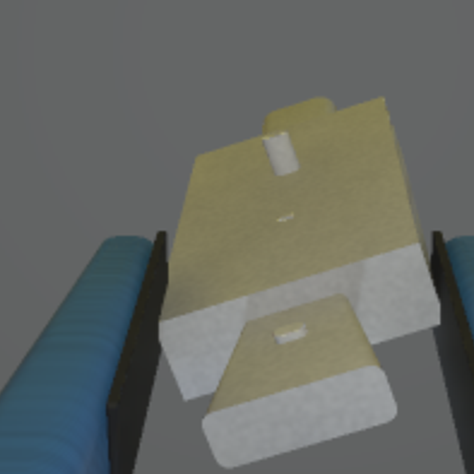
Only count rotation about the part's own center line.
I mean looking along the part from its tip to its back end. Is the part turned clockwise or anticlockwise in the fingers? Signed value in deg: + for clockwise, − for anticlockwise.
19
